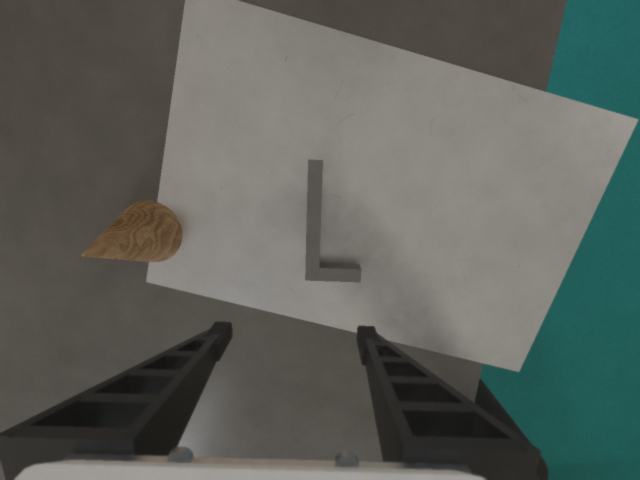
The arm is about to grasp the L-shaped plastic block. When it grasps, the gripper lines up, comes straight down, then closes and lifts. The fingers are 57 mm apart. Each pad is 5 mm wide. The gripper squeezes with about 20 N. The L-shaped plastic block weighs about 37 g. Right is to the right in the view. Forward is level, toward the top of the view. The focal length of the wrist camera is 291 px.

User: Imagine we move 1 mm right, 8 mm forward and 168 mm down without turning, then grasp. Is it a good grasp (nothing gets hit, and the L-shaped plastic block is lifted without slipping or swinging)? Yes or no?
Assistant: Yes
